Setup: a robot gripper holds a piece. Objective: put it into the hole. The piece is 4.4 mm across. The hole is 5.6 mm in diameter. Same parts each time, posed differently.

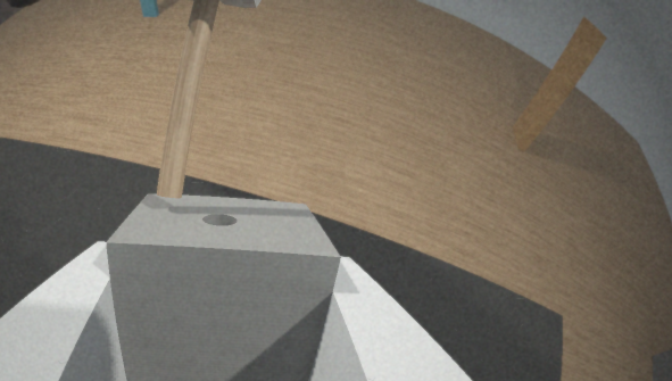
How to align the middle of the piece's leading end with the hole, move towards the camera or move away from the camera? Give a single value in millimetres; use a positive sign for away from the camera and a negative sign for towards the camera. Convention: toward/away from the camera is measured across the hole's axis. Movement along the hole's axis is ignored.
-5.0

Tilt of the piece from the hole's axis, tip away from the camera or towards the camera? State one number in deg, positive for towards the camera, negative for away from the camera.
9

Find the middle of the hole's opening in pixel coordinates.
(219, 219)

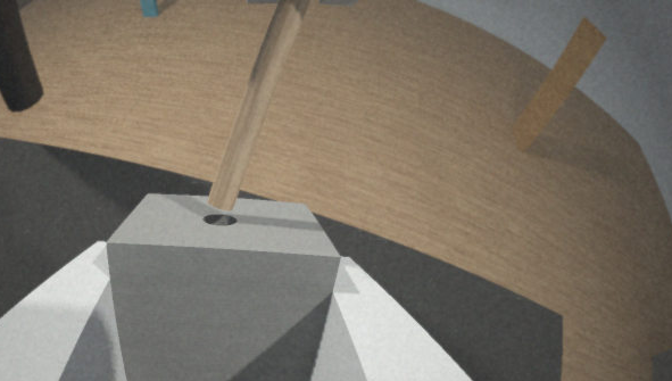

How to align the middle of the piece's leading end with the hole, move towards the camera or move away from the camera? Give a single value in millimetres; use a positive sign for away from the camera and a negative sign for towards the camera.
-1.3

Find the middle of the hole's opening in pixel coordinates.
(219, 219)
